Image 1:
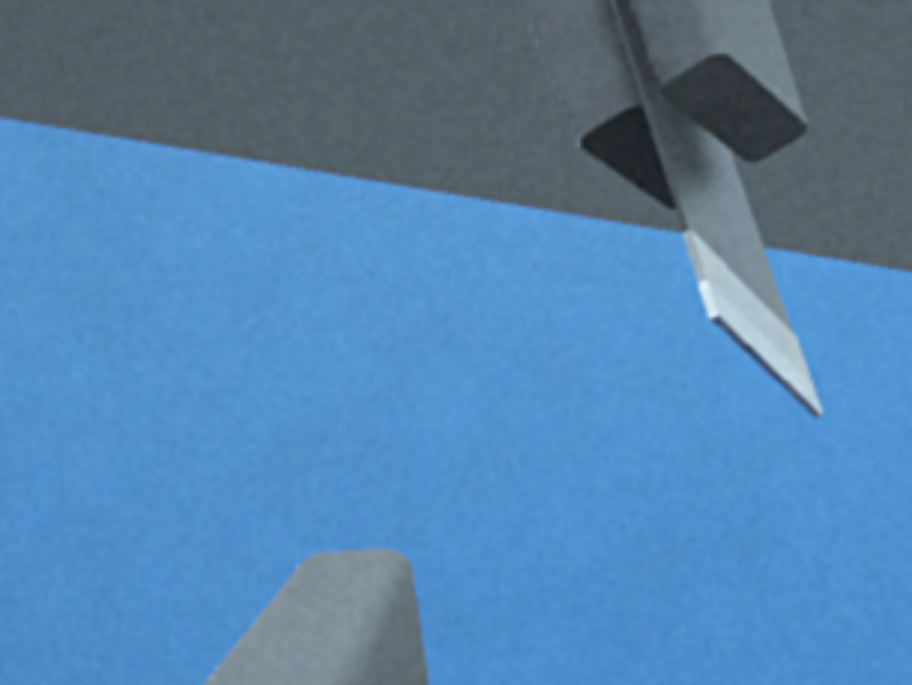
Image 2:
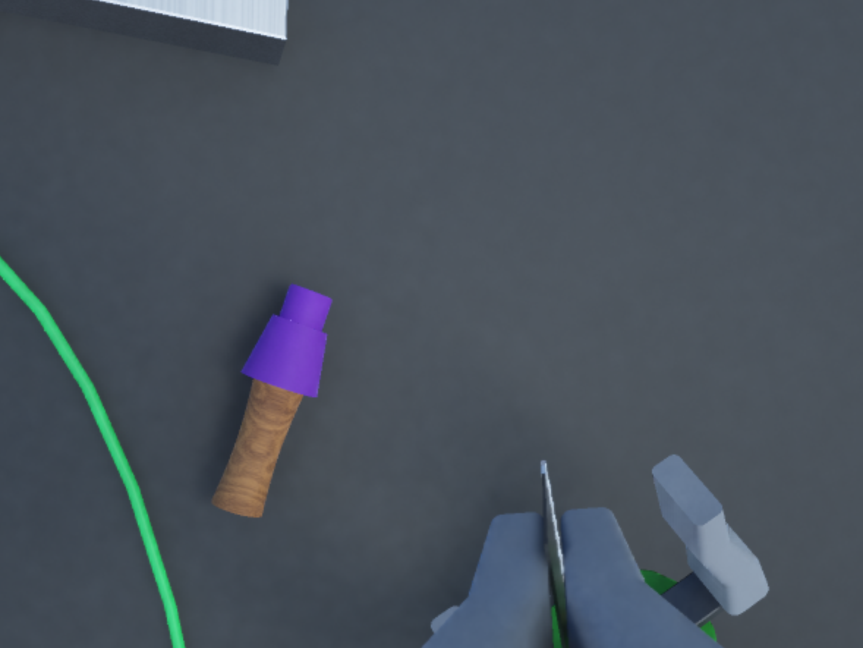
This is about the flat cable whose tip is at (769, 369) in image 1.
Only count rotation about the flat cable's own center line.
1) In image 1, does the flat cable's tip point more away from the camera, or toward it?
toward

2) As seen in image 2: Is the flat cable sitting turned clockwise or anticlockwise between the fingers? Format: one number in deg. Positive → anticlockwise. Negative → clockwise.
+5

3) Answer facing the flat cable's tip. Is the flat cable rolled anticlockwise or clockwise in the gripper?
clockwise

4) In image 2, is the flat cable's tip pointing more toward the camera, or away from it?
away
